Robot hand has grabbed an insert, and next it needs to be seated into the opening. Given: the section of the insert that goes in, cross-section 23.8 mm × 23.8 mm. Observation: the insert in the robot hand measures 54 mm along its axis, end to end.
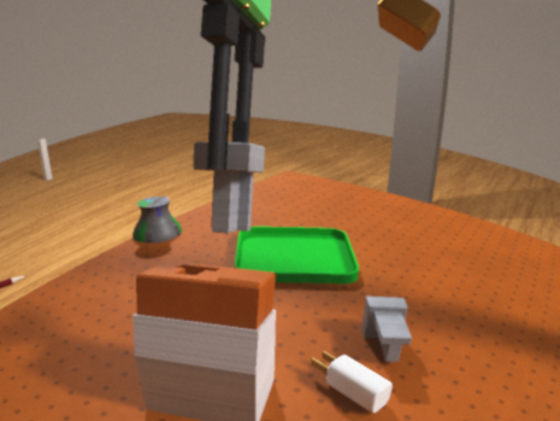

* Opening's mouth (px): (193, 270)
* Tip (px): (226, 230)
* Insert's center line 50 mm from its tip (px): (230, 150)
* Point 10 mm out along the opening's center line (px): (193, 254)
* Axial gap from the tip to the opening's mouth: 27.3 mm
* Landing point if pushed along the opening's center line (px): (224, 273)

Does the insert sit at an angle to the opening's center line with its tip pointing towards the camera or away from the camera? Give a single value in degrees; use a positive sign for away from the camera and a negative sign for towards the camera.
0

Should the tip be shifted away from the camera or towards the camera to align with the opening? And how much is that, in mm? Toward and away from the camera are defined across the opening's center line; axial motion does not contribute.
Unclear from this view: somewhere between 1.0 mm towards and 15.0 mm away. I'd look again from closer, or from another side.

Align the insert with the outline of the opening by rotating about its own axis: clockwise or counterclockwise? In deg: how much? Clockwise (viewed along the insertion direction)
Counterclockwise, 1°
